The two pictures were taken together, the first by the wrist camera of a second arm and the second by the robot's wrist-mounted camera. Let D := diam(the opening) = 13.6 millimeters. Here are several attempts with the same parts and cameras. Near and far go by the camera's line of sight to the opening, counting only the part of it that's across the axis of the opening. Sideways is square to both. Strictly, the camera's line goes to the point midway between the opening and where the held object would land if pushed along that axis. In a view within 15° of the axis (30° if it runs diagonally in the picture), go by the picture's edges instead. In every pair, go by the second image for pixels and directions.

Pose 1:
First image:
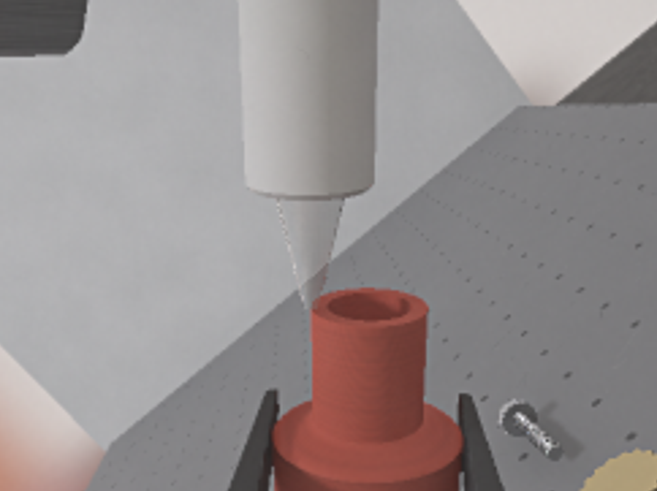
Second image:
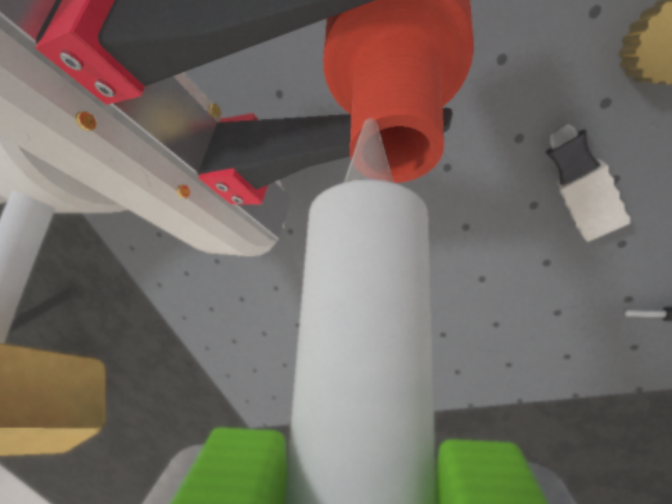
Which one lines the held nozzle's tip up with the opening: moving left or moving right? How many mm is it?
Right, 4.9 mm
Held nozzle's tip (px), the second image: [370, 123]
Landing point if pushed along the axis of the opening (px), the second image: [370, 121]

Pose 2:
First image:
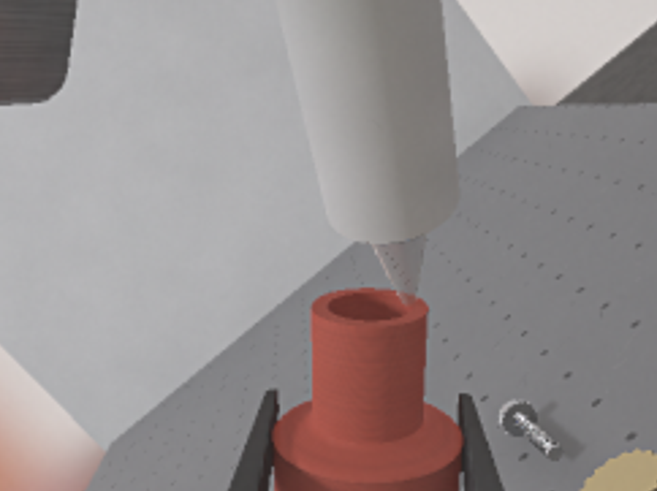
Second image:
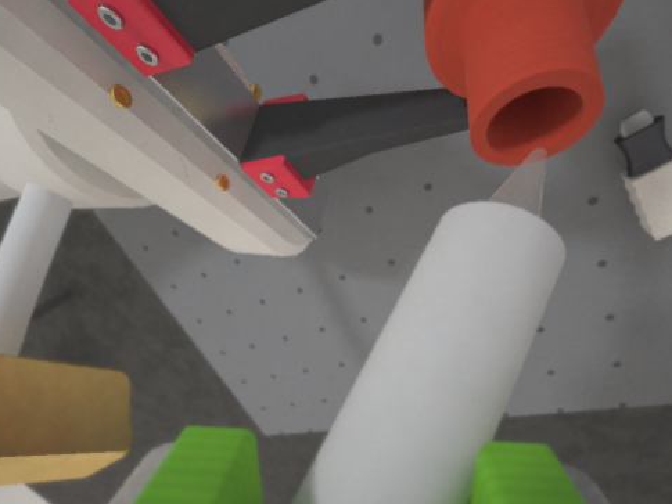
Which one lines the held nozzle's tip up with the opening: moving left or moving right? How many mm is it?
Left, 0.4 mm
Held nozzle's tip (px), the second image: [539, 153]
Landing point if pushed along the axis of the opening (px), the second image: [539, 150]

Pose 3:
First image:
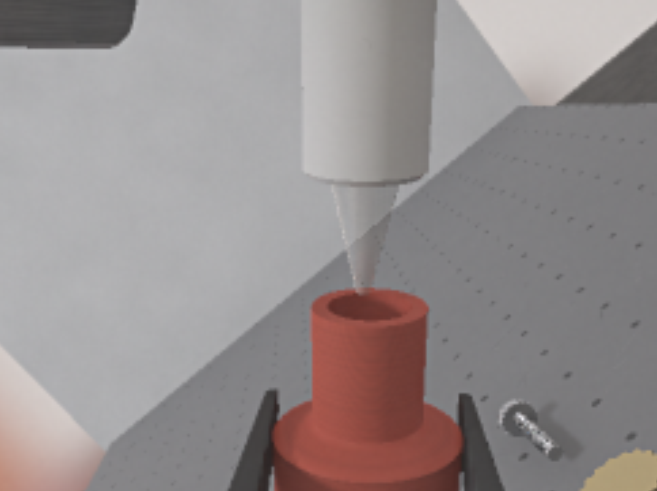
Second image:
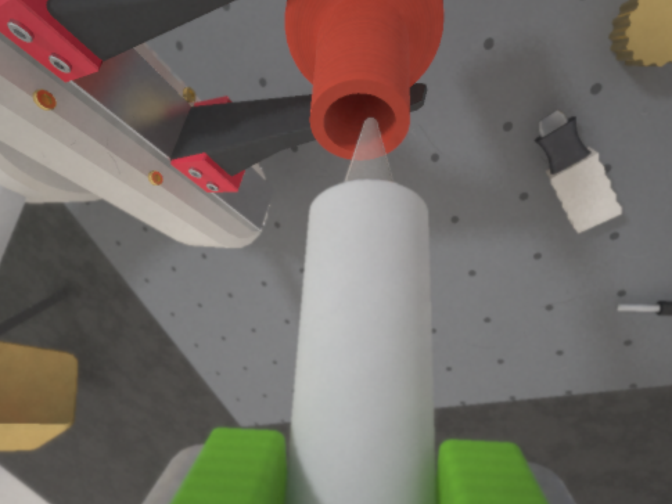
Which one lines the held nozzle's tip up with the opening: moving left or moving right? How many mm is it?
Left, 2.1 mm
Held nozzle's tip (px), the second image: [370, 122]
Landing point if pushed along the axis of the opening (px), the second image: [371, 116]

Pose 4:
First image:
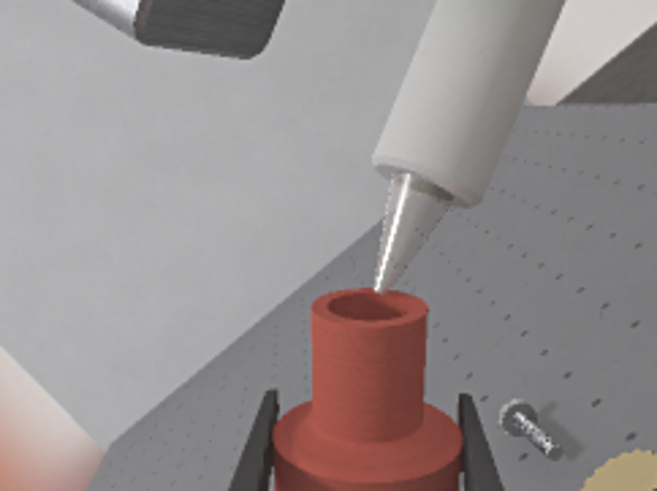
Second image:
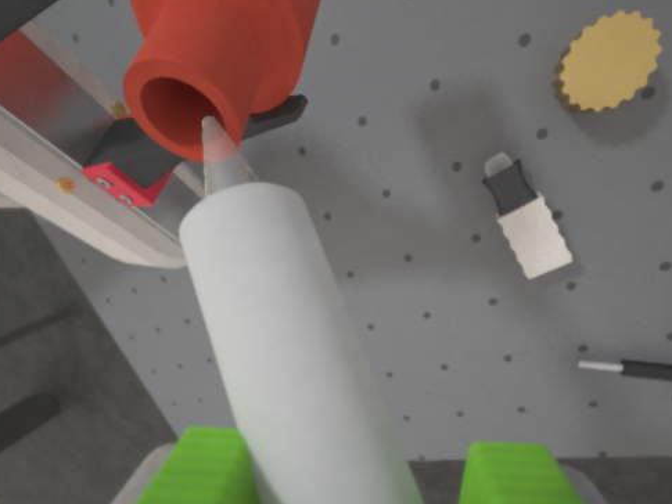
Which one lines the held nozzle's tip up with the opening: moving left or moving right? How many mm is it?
Left, 3.4 mm
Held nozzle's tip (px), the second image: [209, 121]
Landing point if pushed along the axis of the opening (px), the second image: [210, 118]

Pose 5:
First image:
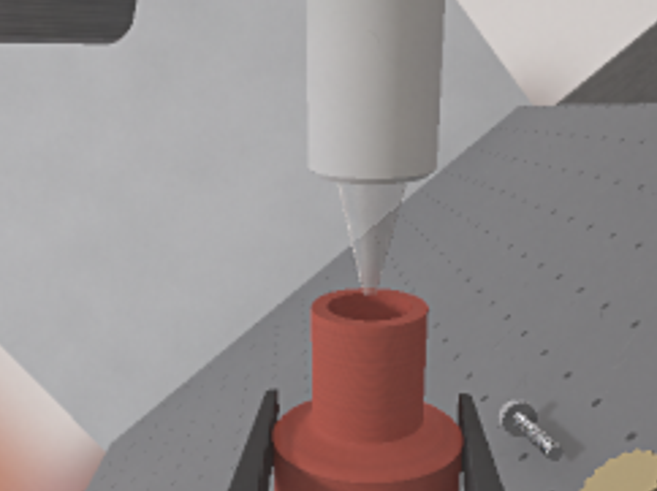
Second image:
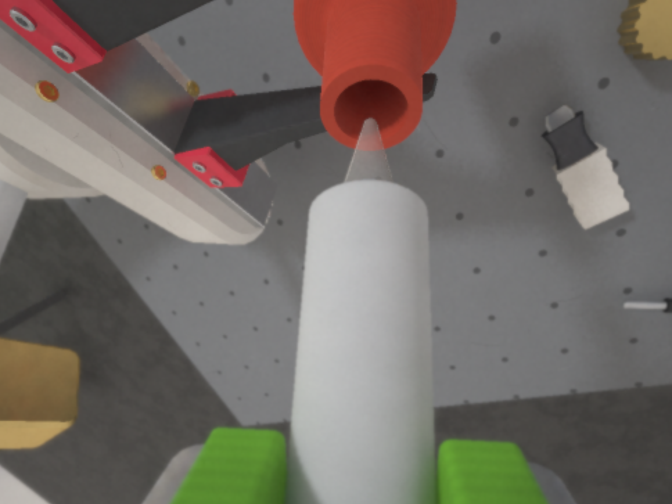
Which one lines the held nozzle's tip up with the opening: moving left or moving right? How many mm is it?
0.0 mm
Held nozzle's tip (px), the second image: [370, 123]
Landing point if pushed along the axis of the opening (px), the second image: [370, 113]

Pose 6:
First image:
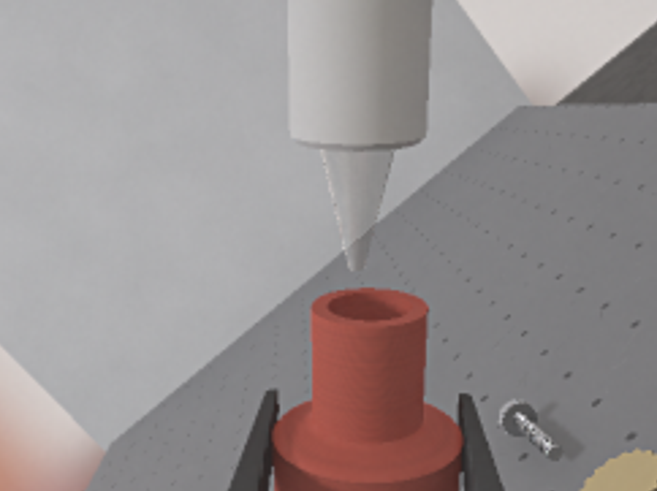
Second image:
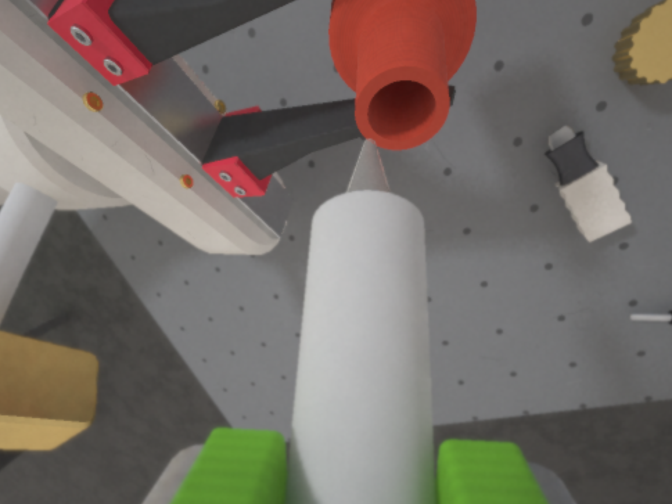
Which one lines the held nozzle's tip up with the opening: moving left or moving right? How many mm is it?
Right, 6.1 mm
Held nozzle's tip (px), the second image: [369, 143]
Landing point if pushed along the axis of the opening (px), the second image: [370, 114]
